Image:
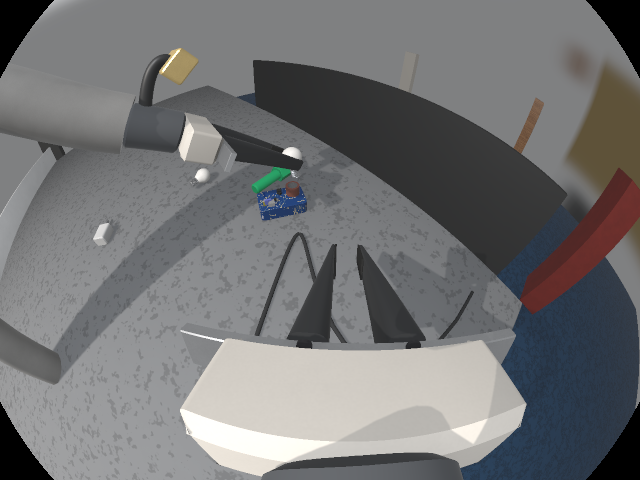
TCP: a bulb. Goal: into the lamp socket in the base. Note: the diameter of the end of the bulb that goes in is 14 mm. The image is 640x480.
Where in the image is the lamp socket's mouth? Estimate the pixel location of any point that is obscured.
(292, 185)

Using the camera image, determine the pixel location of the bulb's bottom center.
(296, 175)

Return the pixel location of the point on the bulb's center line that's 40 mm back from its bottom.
(290, 151)

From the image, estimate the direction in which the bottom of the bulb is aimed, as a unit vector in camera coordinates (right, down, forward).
[0.14, 0.62, 0.77]

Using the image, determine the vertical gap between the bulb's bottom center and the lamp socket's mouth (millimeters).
18.3 mm

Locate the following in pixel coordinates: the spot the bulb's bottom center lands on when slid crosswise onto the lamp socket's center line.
(292, 175)

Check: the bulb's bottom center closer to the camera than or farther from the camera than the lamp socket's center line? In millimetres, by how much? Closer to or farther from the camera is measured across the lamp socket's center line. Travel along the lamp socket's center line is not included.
Hard to tell from this view: somewhere between 9.0 mm closer and 2.0 mm farther. A closer look or another angle would help.

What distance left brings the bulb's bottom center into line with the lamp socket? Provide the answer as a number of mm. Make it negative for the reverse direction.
6.1

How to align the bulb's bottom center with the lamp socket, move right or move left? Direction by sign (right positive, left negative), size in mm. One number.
-6.1

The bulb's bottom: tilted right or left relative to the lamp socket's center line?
right
